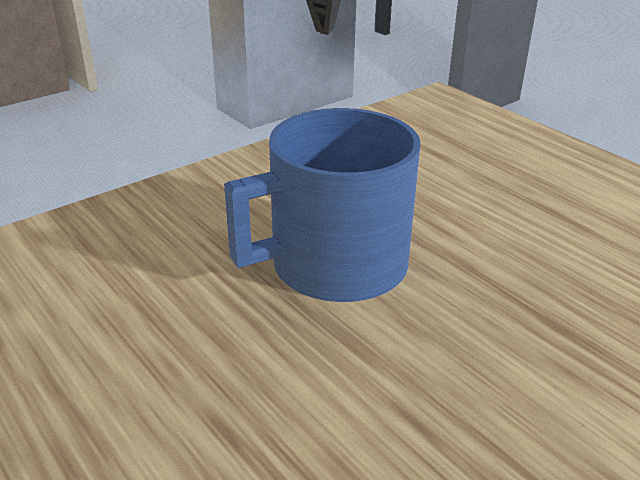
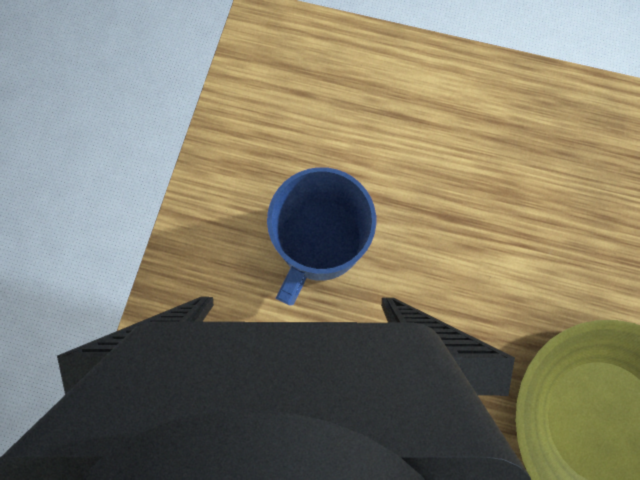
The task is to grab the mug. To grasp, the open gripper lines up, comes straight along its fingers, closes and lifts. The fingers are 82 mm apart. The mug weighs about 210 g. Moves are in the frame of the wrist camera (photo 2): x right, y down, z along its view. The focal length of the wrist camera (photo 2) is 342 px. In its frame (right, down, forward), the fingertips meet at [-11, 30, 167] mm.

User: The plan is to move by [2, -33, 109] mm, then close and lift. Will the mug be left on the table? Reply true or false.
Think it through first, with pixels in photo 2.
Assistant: Open fingertips: [257, 236] and [359, 236]
Their height above the table: 62 mm
Way in: a finger hits the mug at [368, 247].
Answer: true

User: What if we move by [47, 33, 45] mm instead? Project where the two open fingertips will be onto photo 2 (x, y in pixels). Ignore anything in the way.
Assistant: [312, 341] and [444, 342]

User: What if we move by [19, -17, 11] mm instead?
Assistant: [255, 263] and [412, 264]

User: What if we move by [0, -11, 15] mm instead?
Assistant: [222, 275] and [376, 275]

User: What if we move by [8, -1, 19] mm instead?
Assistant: [239, 293] and [390, 294]

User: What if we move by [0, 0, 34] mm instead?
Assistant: [231, 290] and [370, 291]

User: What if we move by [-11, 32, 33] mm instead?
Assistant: [212, 345] and [352, 346]

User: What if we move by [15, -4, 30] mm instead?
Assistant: [255, 285] and [397, 286]

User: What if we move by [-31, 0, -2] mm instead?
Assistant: [149, 301] and [318, 302]
